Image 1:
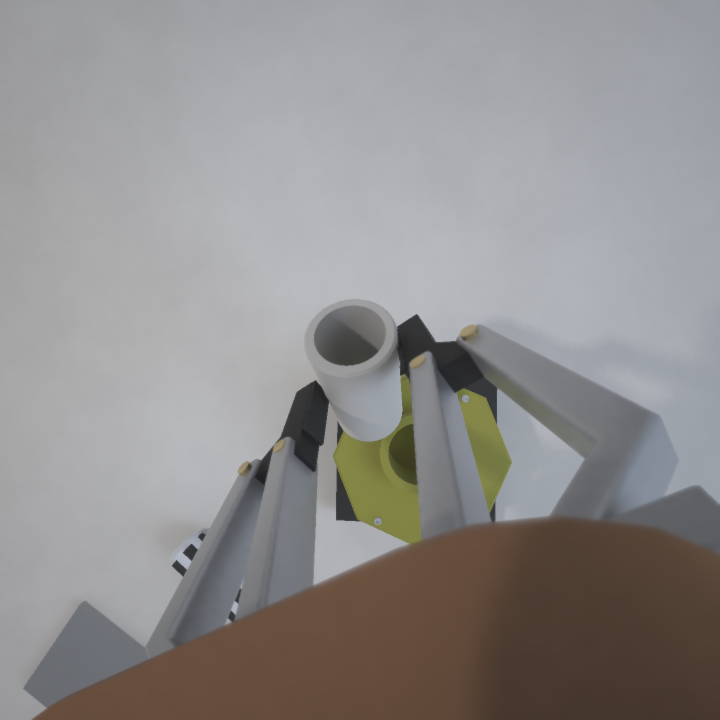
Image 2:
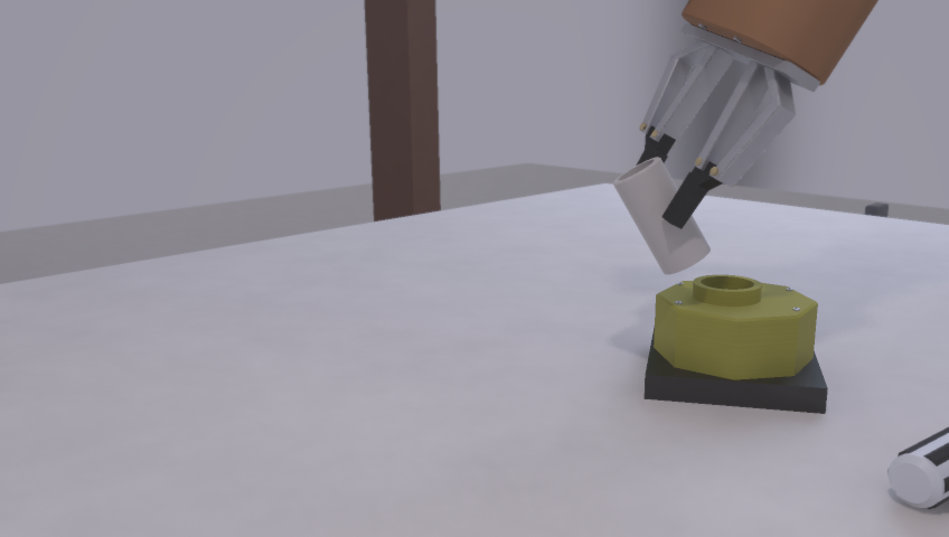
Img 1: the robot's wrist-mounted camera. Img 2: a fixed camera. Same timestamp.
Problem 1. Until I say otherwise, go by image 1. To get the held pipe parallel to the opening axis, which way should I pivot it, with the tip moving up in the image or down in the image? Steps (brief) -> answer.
Tip at [369, 409]
50 mm back along its center line: [354, 353]
If it were straight, that would be at [362, 428]
The difference has a component of 74.2 px up in the image
At about 2.96 px/mm, that's 74.2 / 2.96 = 25.1 mm
Its rear end leans asin(25.1 / 50) = 30° that way, so its tip points down in the image
Final answer: Up
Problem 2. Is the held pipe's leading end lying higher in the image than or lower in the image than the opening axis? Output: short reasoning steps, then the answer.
Tip at [369, 409], opening at [419, 454]
Gap along the axis ≈ 18.6 mm
Pushed straight in, it lands at [370, 405]
Its miss has a component of 48.6 px up in the image
Scale that way ≈ 1.95 px/mm
Offset = 48.6 / 1.95 = 24.9 mm
Final answer: Higher
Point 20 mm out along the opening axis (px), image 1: [423, 465]
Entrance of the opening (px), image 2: [727, 282]
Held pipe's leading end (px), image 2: [686, 260]
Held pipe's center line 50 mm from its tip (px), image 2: [645, 187]
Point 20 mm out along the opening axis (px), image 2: [729, 250]
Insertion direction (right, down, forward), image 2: [0.01, 0.97, 0.25]
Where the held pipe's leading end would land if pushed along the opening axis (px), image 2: [685, 291]
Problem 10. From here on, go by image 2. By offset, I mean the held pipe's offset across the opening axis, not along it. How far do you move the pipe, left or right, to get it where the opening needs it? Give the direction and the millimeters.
24.1 mm right
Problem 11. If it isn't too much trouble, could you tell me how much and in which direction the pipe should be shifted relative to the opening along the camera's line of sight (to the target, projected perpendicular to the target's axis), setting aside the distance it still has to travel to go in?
25.6 mm away from the camera
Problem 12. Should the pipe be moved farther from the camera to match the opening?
Yes
